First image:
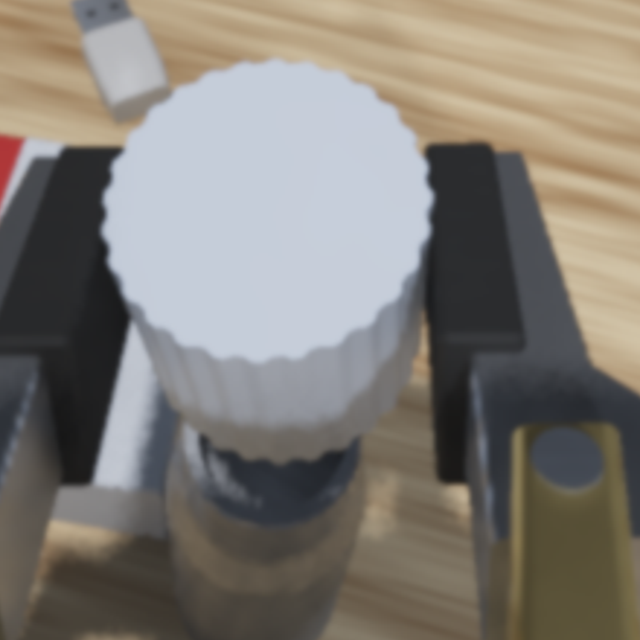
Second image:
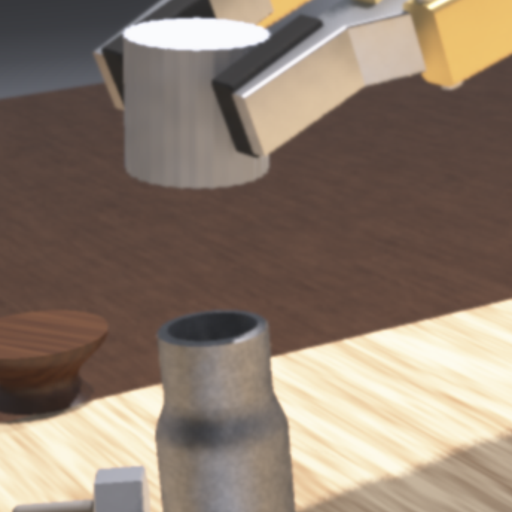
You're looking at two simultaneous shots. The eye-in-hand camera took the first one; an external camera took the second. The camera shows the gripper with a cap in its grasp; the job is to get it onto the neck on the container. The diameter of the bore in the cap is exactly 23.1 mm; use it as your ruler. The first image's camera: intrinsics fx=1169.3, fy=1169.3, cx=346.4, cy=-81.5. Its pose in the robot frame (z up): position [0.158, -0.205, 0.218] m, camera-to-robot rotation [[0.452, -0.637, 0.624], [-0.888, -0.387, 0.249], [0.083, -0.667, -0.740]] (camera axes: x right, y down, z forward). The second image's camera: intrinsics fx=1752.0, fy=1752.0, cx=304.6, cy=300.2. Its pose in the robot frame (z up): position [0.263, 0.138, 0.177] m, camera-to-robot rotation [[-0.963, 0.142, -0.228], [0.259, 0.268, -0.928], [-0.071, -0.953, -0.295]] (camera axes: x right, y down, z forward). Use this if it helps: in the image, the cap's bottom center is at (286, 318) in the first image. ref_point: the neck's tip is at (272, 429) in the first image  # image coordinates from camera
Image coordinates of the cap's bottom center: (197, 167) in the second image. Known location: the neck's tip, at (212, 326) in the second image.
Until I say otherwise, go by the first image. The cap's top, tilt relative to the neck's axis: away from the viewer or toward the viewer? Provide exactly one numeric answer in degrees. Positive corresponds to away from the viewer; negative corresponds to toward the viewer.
-2
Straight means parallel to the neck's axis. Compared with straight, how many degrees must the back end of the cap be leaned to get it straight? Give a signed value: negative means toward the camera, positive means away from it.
+2°
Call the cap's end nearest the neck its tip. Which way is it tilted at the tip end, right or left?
right
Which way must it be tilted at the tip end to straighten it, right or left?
left
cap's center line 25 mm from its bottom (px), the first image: (268, 202)
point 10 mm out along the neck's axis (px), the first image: (275, 399)
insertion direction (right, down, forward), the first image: [-0.08, 0.67, 0.74]
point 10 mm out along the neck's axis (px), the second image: (208, 278)
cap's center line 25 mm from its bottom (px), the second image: (196, 38)
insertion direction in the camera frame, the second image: [0.07, 0.95, 0.30]
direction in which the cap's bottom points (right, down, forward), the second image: [-0.02, 0.94, 0.35]
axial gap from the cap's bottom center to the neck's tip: 32.1 mm
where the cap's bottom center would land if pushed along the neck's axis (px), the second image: (211, 326)
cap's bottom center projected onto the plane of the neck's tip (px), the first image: (274, 429)
